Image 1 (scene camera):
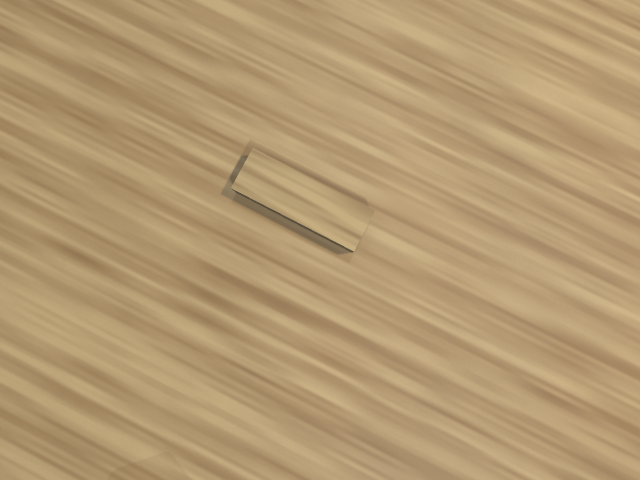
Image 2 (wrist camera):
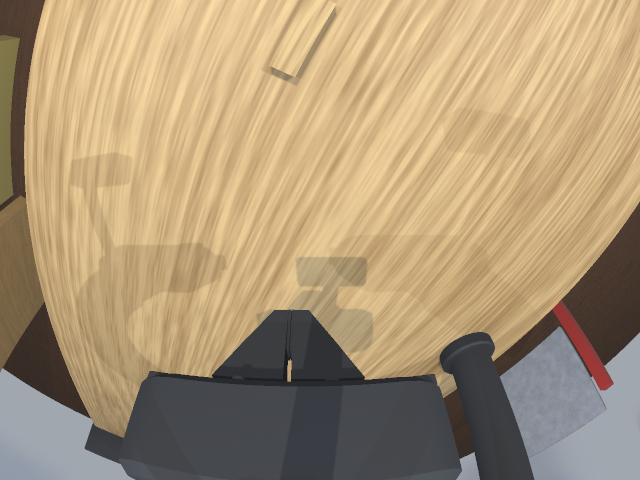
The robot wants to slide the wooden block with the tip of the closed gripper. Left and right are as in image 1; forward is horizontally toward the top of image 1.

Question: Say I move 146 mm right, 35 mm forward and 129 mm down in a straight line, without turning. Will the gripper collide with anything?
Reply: No
